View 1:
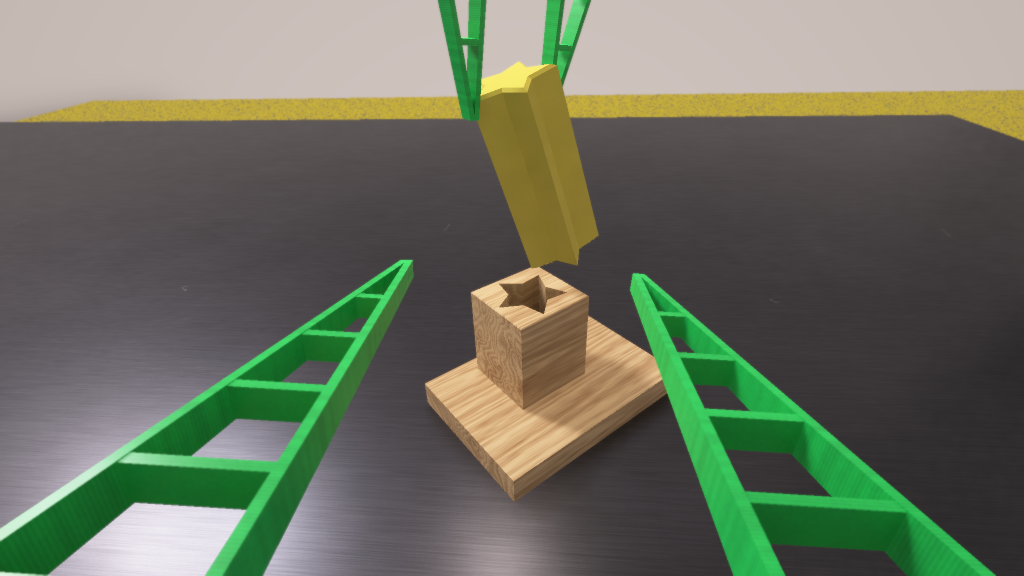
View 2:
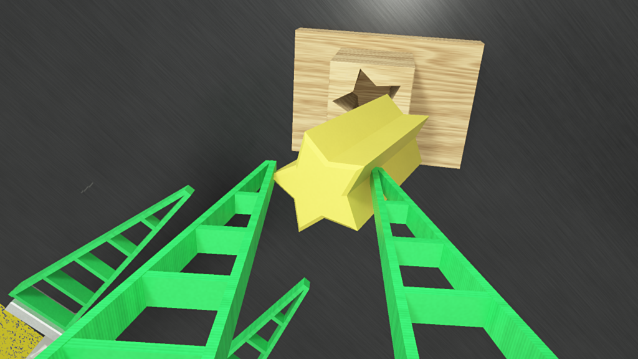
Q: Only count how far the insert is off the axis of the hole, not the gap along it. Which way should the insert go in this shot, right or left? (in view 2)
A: It should go left.
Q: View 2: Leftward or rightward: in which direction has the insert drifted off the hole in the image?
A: Rightward
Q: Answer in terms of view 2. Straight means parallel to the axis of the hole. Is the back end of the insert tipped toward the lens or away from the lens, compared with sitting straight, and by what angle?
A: Toward the lens, 2.7°
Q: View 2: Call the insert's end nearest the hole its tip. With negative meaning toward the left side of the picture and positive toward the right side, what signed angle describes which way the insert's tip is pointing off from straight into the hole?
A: +17.7°
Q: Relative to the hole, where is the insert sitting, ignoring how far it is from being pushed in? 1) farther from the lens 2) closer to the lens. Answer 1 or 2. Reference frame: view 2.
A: 1
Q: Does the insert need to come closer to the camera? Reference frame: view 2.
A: Yes.
